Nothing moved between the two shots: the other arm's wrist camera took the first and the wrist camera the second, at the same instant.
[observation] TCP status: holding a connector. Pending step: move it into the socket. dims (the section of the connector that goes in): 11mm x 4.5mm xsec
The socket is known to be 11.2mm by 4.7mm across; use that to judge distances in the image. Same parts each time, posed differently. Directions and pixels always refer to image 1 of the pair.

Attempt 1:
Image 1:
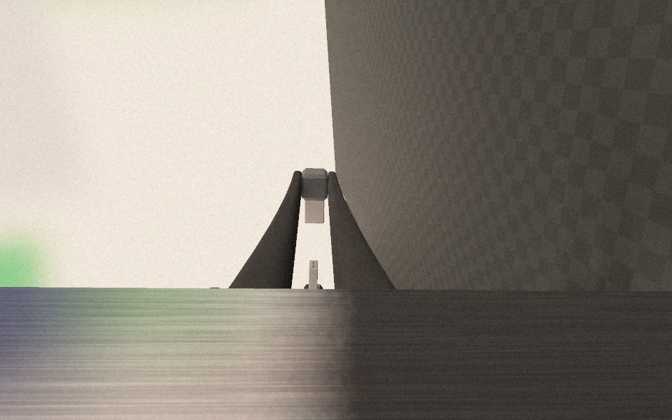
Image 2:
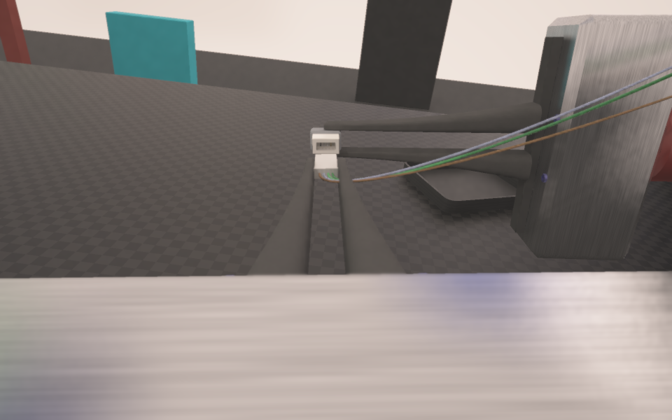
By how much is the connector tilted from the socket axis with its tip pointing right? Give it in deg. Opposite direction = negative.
0

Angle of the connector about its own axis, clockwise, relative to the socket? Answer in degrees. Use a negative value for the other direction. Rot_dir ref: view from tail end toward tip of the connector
0

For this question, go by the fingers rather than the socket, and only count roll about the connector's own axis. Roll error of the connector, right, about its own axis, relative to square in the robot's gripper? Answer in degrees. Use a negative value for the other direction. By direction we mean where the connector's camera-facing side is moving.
0

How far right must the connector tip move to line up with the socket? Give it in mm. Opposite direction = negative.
0.0
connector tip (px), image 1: (313, 264)
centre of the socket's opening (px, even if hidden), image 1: (314, 218)

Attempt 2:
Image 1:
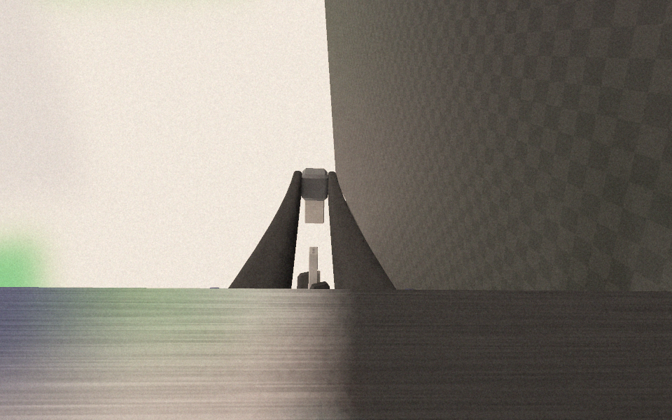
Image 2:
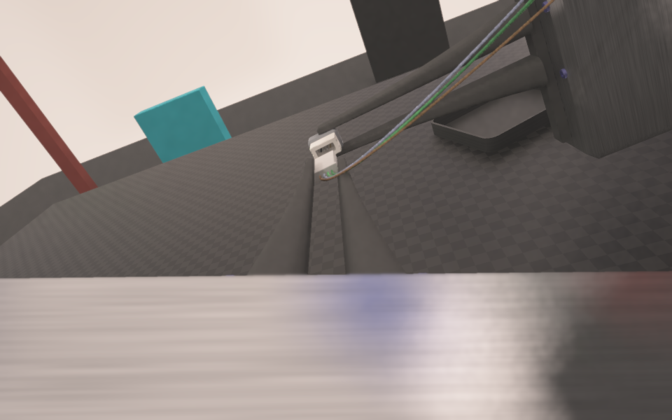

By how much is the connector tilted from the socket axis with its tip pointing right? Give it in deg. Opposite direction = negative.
0

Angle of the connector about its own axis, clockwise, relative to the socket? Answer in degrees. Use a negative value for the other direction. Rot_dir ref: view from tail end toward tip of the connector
0

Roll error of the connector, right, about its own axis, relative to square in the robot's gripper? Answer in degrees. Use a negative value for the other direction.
-27

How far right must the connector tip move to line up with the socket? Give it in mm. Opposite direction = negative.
0.1
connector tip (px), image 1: (313, 250)
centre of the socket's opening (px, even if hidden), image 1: (314, 218)

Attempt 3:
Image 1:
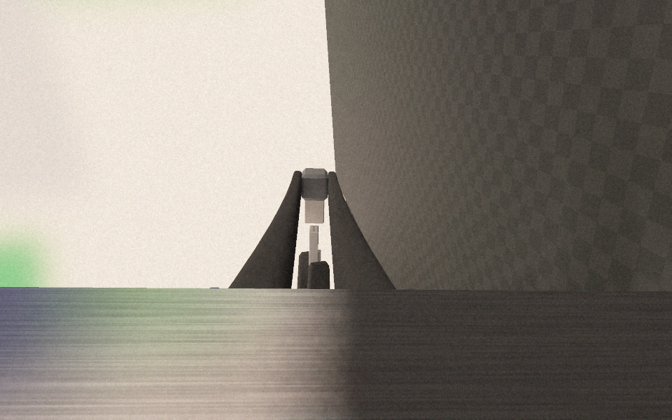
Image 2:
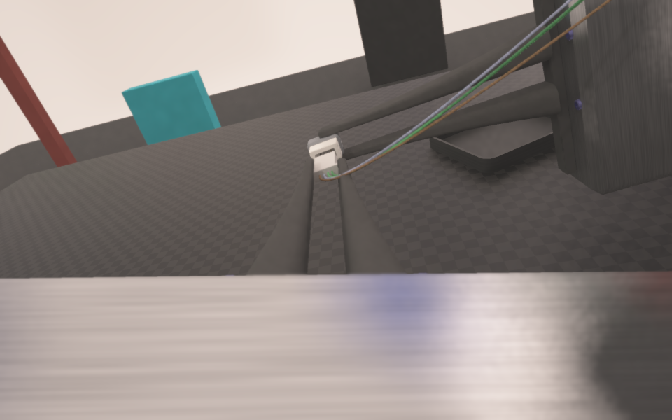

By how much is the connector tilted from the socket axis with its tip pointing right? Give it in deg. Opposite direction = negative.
0

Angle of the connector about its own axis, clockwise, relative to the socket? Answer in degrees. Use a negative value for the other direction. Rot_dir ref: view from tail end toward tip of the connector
0

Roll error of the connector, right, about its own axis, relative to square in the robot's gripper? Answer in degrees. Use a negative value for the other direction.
-20

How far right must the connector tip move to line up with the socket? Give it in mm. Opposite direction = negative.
0.0
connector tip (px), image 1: (314, 228)
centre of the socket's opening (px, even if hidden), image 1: (314, 218)
